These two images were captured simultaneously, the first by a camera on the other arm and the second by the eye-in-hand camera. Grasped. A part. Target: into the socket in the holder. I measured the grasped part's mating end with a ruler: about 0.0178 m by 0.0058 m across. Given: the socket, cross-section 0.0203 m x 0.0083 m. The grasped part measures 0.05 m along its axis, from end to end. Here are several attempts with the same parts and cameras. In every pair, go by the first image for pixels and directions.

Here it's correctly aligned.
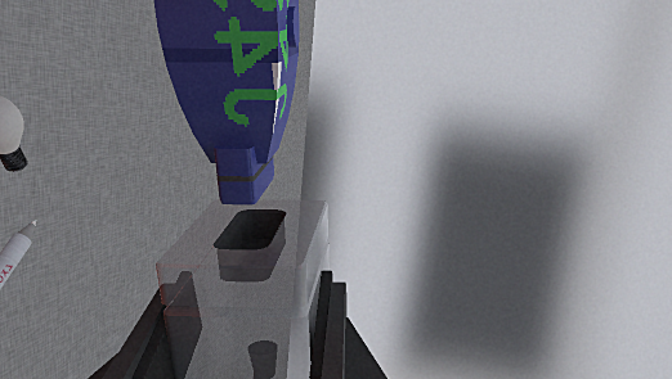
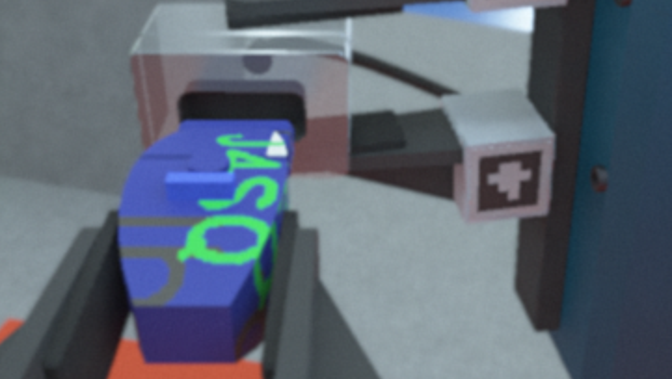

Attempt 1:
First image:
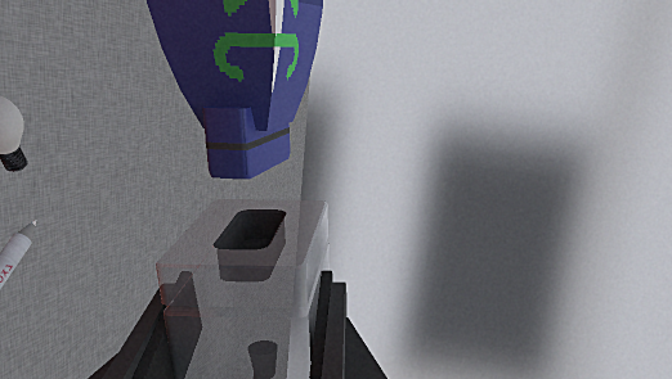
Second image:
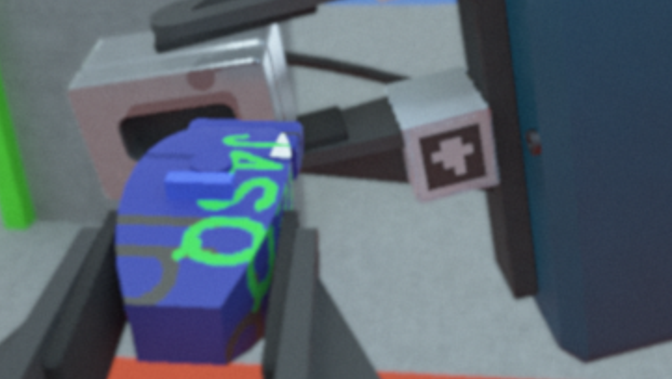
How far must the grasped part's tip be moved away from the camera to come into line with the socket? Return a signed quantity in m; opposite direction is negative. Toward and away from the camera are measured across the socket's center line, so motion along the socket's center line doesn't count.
0.016
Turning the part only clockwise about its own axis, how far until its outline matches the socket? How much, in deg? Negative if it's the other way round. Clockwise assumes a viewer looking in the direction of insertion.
-9
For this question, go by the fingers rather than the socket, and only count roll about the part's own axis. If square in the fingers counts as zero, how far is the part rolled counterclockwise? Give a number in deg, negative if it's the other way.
0
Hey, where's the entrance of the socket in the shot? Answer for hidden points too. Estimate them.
[252, 227]
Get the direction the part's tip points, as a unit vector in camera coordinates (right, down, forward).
[-0.01, 0.92, 0.39]

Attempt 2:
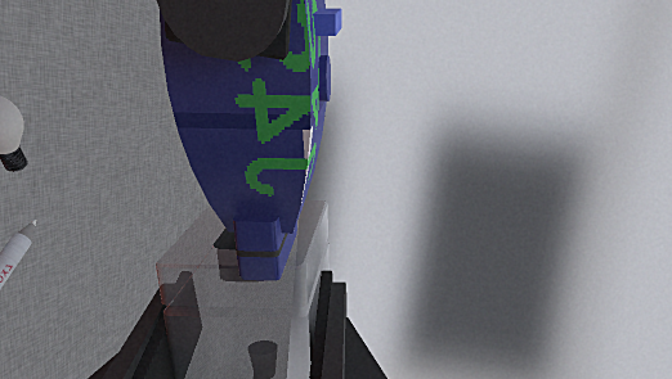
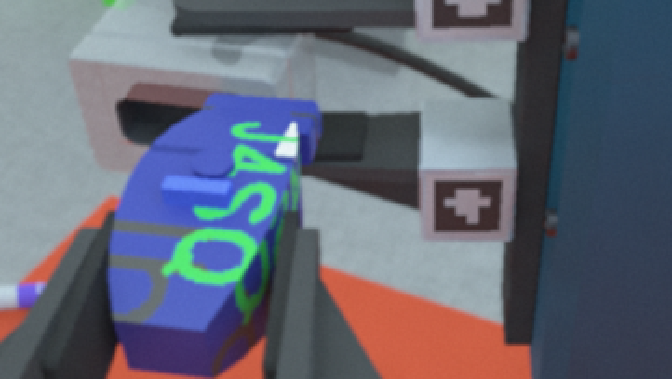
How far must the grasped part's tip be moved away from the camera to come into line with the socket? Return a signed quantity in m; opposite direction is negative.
0.017
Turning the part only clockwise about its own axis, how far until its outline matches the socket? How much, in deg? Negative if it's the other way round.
0
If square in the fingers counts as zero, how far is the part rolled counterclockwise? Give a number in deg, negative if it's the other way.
1
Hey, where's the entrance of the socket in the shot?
[252, 227]
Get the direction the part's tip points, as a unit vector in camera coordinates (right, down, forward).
[-0.01, 0.87, 0.50]

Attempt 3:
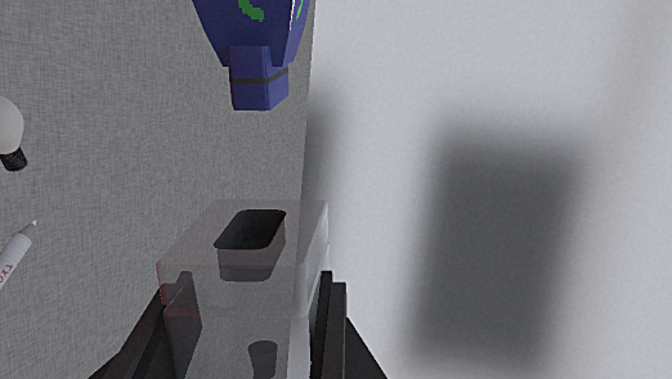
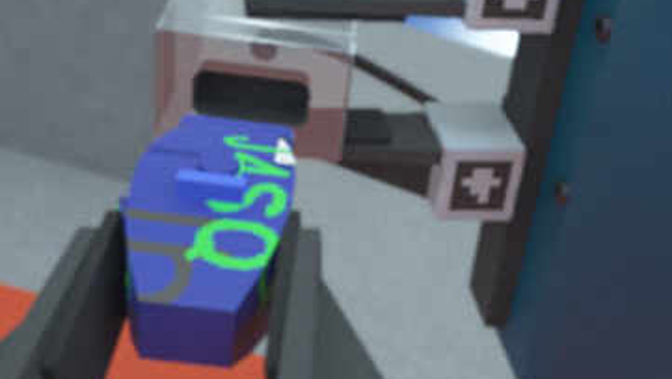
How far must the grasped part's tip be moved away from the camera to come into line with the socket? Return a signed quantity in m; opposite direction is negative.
0.001
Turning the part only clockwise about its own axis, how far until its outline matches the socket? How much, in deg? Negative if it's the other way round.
0
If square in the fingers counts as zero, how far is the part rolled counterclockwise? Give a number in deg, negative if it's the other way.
-8
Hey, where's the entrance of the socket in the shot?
[252, 227]
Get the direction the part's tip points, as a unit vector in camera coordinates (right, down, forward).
[0.00, 0.90, 0.44]
